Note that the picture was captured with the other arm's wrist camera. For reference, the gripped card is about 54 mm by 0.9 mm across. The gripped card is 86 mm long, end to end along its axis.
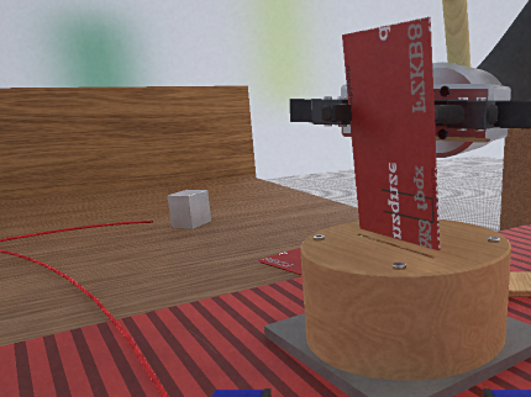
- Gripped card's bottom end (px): (396, 238)
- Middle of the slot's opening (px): (393, 245)
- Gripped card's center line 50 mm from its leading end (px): (388, 122)
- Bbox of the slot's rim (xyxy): [359, 234, 434, 257]
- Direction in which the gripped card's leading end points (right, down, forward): [0.08, 0.94, 0.33]
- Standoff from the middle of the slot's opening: 6.3 mm
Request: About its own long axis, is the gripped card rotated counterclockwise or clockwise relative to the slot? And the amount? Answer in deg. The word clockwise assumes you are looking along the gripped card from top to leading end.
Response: Clockwise, 1.0°
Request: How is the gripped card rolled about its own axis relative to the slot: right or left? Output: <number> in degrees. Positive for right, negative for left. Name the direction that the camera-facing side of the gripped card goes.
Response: -1.0
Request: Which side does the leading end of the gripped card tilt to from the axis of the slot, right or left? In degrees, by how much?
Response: Right, 3.3°
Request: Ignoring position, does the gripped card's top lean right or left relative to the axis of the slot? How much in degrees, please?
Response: Left, 3.3°
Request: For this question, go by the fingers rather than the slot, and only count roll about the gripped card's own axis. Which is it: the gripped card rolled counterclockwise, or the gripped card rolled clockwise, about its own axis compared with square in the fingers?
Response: Clockwise
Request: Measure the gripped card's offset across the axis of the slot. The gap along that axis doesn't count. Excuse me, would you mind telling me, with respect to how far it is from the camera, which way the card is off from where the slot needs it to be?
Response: Too near the camera
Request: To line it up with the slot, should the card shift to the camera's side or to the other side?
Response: the other side
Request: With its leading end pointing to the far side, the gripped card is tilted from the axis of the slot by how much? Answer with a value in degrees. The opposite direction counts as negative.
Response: 1.4
